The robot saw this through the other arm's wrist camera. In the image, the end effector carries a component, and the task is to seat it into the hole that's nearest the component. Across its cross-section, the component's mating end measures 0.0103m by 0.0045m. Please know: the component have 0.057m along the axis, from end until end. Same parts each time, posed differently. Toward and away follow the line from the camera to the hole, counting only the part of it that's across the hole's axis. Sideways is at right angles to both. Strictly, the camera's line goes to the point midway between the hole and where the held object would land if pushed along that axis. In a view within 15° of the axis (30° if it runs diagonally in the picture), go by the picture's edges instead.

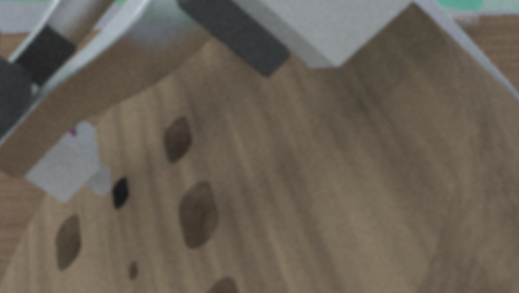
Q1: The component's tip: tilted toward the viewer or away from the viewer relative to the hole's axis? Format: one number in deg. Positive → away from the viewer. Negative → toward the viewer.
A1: 0

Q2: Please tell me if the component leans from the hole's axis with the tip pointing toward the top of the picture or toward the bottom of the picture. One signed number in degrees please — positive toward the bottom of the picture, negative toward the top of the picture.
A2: 0

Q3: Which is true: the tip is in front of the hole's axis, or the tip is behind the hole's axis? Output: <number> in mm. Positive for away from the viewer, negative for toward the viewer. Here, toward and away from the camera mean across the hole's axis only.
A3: 0.0
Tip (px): [104, 182]
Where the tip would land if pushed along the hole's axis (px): [120, 192]

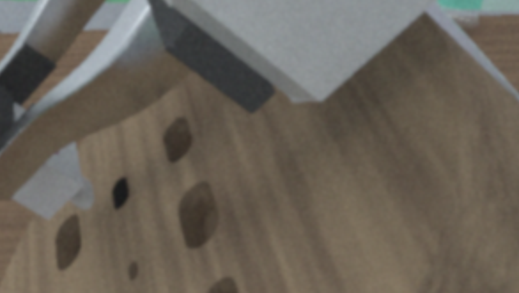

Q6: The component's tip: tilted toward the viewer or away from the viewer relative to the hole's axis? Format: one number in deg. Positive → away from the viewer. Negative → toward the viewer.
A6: 3

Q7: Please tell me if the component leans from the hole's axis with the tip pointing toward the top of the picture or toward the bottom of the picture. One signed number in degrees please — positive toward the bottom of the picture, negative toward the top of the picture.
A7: -2

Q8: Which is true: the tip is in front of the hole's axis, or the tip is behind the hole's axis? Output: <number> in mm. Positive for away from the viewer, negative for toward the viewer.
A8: 2.5
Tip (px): [87, 195]
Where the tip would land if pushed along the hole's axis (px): [104, 207]

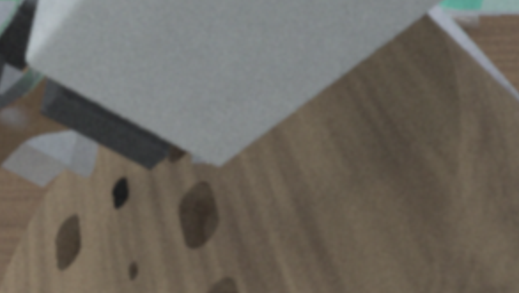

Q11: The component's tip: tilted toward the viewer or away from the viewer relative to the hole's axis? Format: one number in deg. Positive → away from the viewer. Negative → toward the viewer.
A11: -3

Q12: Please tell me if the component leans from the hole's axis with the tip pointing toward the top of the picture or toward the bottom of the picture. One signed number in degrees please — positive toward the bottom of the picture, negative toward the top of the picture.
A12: -7
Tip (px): [91, 160]
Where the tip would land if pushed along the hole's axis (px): [124, 183]

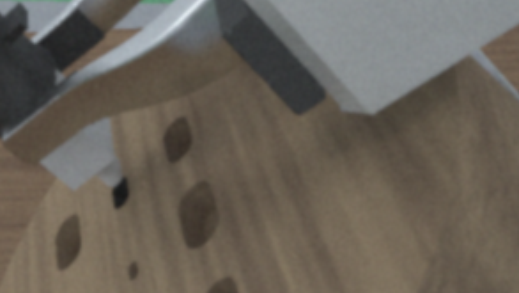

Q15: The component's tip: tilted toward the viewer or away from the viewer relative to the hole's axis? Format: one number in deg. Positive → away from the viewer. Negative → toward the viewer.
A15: 3

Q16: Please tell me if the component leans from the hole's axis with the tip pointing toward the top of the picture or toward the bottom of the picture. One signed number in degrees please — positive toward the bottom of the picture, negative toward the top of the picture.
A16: 5

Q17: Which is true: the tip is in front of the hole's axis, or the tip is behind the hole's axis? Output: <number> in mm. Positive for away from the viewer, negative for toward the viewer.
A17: -1.5
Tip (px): [114, 173]
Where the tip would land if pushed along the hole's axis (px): [129, 183]

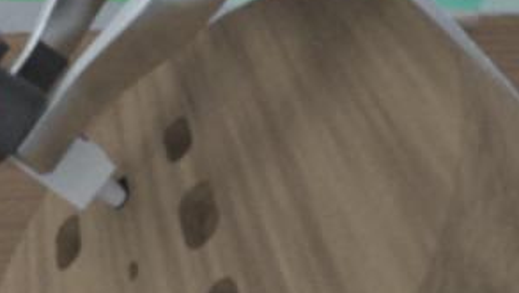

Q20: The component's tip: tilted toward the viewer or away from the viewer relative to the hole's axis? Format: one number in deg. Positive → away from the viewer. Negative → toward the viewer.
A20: -5

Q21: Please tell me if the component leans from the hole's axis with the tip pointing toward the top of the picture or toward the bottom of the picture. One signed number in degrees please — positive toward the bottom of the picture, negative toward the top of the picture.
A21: 1

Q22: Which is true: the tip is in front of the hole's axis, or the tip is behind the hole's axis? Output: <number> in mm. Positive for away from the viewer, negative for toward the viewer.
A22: -3.1
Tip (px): [117, 196]
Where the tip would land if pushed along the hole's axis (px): [122, 199]

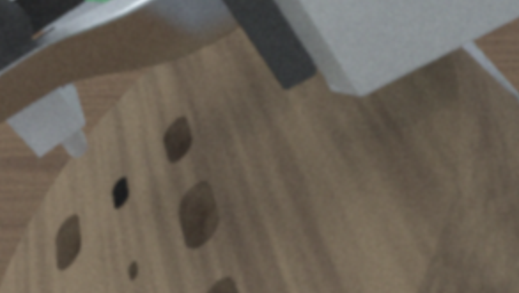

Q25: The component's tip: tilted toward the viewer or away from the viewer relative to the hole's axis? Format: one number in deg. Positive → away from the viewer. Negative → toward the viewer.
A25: 6

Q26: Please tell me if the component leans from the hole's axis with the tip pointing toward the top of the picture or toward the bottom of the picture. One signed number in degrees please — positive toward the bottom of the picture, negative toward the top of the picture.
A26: 12

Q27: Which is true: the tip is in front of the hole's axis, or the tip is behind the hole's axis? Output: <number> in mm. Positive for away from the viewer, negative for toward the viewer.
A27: -5.1
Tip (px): [78, 145]
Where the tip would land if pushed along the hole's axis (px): [136, 185]

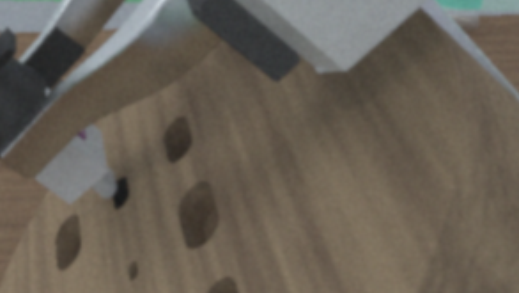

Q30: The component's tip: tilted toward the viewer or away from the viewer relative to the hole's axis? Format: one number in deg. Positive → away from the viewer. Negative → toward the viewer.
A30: 3

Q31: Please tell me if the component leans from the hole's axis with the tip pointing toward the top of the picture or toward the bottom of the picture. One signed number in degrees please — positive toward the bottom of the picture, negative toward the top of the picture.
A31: 2

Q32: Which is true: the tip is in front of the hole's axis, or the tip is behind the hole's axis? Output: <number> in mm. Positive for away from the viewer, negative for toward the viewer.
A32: 4.9
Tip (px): [109, 184]
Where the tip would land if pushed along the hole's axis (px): [113, 187]
